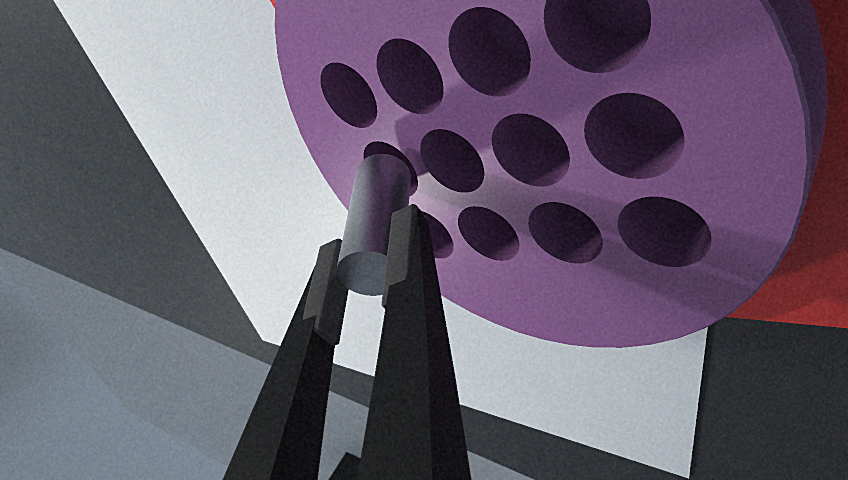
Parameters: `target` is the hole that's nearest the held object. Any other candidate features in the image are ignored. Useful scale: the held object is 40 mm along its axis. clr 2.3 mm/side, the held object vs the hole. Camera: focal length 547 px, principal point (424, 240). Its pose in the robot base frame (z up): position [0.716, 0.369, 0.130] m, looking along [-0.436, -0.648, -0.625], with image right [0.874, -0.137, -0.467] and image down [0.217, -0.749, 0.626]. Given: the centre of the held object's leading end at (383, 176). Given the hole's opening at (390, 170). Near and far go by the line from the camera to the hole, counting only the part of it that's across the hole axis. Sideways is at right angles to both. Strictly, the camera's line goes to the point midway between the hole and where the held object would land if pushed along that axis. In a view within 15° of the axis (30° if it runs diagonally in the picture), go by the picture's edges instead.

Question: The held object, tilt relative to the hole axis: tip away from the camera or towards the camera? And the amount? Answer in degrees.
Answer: Away, 23°

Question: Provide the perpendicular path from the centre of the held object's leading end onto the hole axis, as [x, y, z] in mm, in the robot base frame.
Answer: [-3.4, -3.3, -0.5]

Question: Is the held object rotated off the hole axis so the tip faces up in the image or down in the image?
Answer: Up

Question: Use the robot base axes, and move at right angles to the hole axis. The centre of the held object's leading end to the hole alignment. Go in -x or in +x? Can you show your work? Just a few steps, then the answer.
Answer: Move down in the image ≈ 0.0 mm, along [0.70, -0.72, 0.04]
Move away from the camera ≈ 4.7 mm, along [-0.71, -0.70, -0.10]
x: 0.0 × 0.7 + 4.7 × -0.71 = -3.3 mm
So: -x

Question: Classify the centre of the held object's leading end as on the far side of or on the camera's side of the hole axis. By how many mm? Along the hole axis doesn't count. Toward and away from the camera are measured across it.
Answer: Camera's side, 4.7 mm

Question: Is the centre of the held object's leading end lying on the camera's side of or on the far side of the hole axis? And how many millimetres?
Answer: Camera's side, 4.7 mm

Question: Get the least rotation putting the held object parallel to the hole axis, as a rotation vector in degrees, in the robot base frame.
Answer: [-1, -32, -1]

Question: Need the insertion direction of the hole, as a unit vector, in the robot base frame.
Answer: [0.11, 0.04, -0.99]
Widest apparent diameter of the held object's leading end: 55 px
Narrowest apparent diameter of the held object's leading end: 43 px
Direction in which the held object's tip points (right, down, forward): [0.04, -0.70, 0.72]
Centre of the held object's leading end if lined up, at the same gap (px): (377, 182)
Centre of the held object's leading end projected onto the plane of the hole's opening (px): (396, 164)
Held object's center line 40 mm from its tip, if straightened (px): (294, 261)
